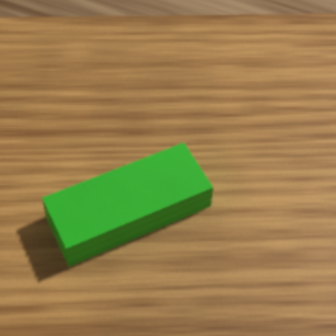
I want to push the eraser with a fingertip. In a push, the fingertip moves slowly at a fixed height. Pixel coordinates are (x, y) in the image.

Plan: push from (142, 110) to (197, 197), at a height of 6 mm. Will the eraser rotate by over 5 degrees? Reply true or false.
true
